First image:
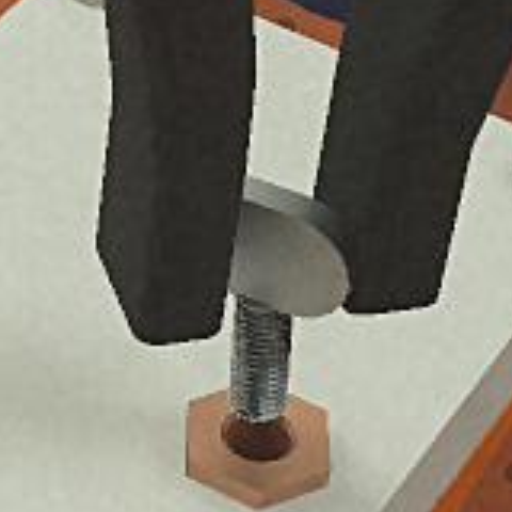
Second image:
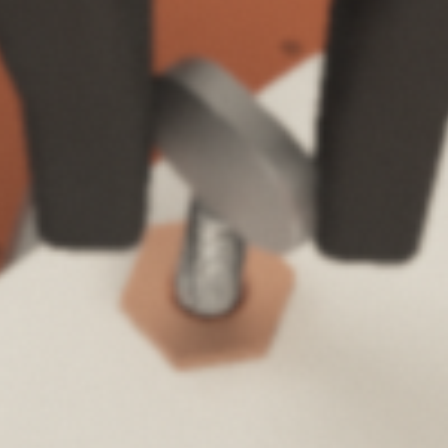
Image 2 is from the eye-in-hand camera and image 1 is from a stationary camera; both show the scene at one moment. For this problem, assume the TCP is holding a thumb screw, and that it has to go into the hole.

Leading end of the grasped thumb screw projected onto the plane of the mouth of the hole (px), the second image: x=206, y=301
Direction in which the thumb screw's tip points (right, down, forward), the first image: [0.02, 0.70, 0.71]
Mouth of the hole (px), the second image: x=208, y=284
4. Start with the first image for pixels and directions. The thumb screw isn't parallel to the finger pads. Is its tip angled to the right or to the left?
Right
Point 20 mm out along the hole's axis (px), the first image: x=289, y=261
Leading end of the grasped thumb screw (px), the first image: x=257, y=402
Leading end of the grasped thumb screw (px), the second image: x=207, y=286
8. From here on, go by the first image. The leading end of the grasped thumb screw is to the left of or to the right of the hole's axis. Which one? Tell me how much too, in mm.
0.6 mm left
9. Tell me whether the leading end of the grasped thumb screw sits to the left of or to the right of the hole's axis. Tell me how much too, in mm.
0.6 mm left
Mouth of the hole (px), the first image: x=259, y=434
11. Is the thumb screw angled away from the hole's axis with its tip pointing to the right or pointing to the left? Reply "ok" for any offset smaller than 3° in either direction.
Right
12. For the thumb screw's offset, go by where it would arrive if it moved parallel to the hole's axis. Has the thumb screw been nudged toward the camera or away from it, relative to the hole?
Away from it
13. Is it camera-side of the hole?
No.
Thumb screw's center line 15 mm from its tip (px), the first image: x=266, y=276
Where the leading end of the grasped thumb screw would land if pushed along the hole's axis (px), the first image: x=254, y=422
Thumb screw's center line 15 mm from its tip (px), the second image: x=227, y=183
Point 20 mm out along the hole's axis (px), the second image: x=212, y=144
